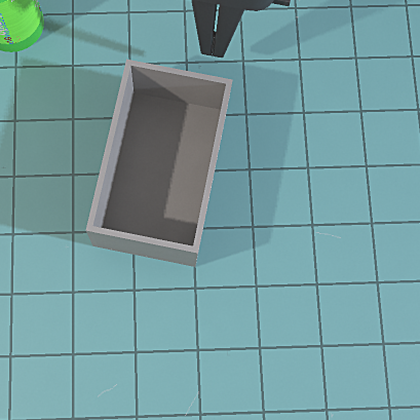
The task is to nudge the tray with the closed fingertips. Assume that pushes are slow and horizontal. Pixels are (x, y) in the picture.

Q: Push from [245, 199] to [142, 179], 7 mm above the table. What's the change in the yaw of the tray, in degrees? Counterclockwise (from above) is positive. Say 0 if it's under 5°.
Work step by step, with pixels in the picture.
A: In the picture, it goes mostly left.
The center of mass is at [161, 167]. Projected to the push's height, it's at [161, 172].
The push's line passes below the center of mass.
Pushing left, below the center of mass, turns it clockwise.
Answer: -21
